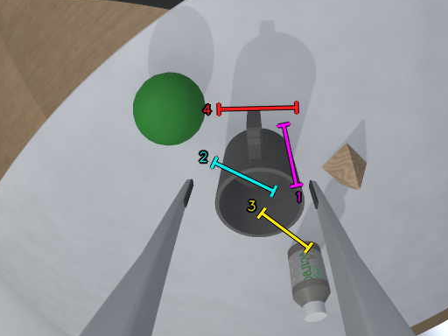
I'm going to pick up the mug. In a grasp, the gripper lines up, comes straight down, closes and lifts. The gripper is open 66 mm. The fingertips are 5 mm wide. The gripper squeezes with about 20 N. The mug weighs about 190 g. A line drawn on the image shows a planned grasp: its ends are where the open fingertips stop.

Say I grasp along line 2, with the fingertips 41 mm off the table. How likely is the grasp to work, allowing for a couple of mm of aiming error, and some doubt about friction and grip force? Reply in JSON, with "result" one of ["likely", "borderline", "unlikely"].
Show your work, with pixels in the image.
Open fingertips: [214, 162] and [273, 191]
Way in: clear.
The fingers overlap it by 40 mm from their tips.
Width at the pads: 3 mm
Once gripped, the pads press on it about 10° from head-on.
Weight: about 190 g
Center of mass: [258, 171], 34 mm horizontally from the middle of where it's gripped
The pads can hold that.
Answer: {"result": "likely"}
